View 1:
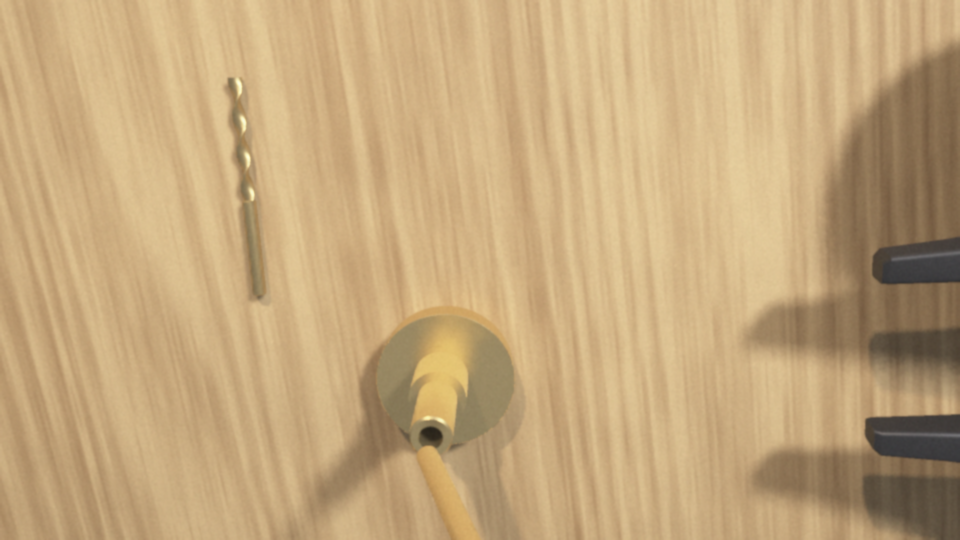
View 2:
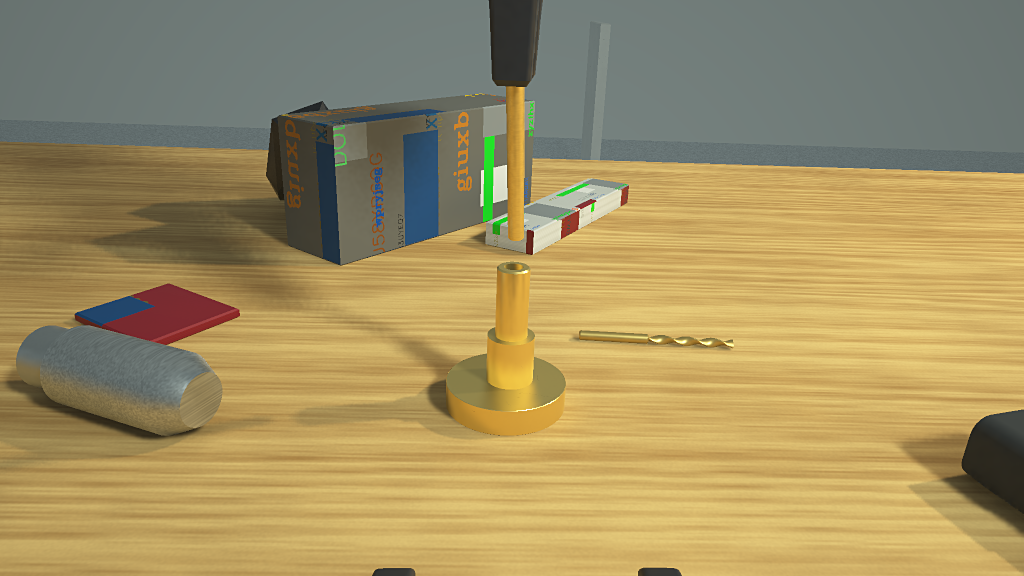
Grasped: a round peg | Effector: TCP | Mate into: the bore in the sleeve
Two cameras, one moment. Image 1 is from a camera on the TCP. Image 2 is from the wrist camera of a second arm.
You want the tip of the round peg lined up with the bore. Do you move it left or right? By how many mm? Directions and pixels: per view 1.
0.0 mm
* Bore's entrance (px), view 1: (430, 437)
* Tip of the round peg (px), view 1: (427, 456)
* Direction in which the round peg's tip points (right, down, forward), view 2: [0.01, 0.78, 0.62]
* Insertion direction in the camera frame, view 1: [0.01, -0.23, 0.97]
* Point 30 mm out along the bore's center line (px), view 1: (415, 523)
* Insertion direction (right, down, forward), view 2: [-0.04, 0.93, 0.37]
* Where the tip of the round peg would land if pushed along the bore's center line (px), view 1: (430, 436)
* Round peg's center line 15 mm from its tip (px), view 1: (446, 497)
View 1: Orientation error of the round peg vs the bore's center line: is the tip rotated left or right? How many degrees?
17° left
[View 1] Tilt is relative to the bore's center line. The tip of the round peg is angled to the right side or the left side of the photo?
It is angled to the left side.
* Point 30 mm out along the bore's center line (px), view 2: (518, 148)
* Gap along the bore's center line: 8.0 mm
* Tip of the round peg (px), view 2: (515, 236)
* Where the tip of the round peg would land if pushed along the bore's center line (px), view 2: (514, 266)
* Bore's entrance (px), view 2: (513, 266)
